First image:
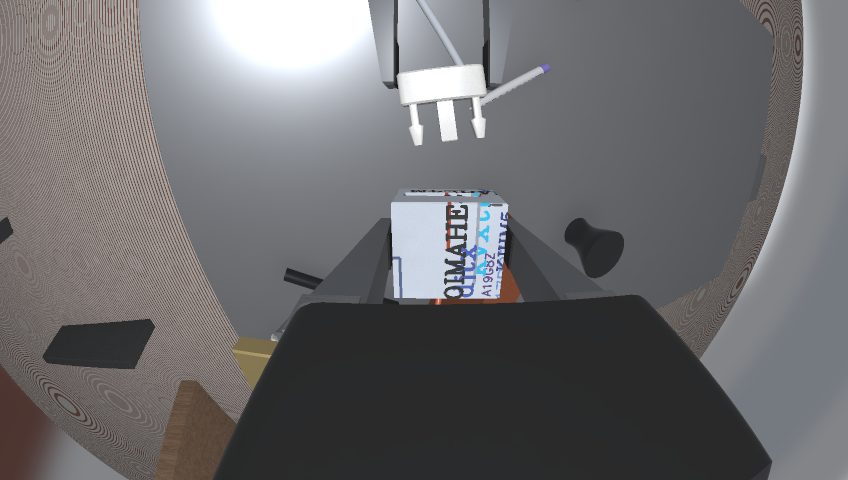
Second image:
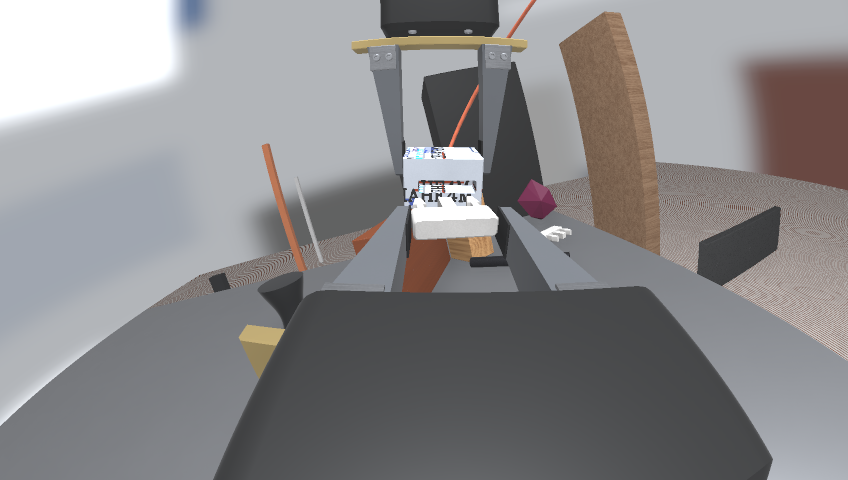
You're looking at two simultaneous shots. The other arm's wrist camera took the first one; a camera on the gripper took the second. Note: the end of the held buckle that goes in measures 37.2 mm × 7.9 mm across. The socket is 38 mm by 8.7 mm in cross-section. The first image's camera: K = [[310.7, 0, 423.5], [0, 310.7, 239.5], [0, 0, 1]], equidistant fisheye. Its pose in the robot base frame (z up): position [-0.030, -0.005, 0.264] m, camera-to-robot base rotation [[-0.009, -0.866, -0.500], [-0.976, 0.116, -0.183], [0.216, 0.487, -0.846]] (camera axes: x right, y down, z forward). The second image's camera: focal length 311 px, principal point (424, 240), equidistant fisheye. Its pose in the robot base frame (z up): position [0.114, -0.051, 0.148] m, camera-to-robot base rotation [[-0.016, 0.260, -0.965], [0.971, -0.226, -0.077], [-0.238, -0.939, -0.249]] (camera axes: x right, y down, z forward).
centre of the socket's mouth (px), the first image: (442, 194)
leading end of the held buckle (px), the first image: (449, 141)
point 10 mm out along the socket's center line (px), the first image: (442, 173)
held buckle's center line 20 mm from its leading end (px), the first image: (444, 100)
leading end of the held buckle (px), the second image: (443, 203)
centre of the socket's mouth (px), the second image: (447, 186)
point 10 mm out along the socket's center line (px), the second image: (448, 191)
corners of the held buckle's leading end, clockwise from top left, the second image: (414, 197), (472, 196), (471, 208), (414, 211)
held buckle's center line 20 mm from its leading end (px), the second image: (450, 216)
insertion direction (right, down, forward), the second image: [0.02, -0.43, 0.90]
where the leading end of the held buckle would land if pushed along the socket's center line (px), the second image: (442, 190)
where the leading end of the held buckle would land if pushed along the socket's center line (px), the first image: (448, 193)
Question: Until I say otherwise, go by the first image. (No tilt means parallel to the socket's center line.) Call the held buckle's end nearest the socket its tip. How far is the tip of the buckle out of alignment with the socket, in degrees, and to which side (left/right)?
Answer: 7.9 degrees, right
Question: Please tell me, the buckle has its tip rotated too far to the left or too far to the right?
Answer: Too far to the right.
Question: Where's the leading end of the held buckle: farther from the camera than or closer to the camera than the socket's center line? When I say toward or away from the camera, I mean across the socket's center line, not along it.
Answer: farther
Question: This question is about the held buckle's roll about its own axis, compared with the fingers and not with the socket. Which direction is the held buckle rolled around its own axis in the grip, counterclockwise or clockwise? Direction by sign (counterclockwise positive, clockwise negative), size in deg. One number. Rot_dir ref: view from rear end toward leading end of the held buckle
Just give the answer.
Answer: 0.0
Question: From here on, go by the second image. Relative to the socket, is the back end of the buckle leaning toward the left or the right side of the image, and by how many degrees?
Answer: Toward the right side, 7.8 degrees
